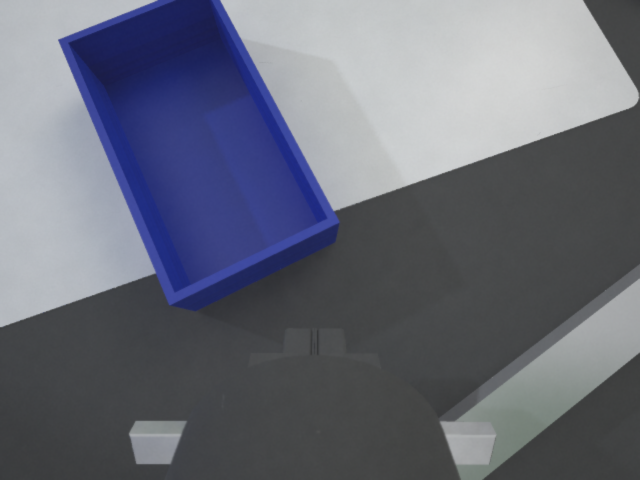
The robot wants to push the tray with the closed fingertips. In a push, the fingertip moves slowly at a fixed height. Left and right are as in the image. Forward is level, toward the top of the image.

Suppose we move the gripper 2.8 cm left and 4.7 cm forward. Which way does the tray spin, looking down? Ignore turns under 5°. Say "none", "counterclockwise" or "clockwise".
none

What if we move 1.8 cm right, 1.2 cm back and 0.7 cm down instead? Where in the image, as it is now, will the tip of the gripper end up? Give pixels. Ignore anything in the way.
[354, 366]

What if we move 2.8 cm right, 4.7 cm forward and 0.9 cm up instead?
[379, 229]
